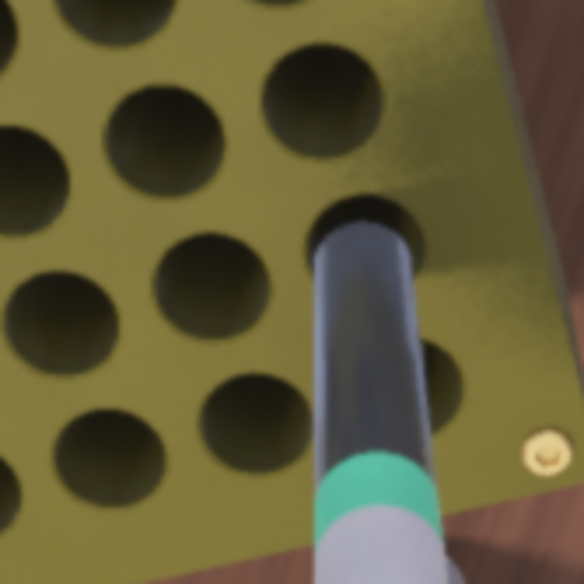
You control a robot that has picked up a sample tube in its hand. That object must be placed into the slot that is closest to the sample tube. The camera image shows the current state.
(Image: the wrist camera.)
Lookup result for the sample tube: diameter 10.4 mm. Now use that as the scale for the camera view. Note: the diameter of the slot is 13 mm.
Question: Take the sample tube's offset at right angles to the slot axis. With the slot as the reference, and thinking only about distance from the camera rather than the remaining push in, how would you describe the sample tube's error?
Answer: Closer to the camera than the target

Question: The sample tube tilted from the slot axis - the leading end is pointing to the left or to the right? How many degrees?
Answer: 2° left

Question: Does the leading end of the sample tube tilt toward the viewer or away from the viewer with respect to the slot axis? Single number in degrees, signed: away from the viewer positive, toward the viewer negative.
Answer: -1
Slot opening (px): (365, 251)
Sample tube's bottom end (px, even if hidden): (362, 263)
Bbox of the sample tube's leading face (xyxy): [319, 223, 406, 303]
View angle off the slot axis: 22°
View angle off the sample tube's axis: 24°
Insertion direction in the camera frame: [0.02, -0.40, 0.92]
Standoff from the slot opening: 6.8 mm
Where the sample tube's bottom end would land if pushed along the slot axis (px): (363, 240)
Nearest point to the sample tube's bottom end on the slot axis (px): (365, 275)
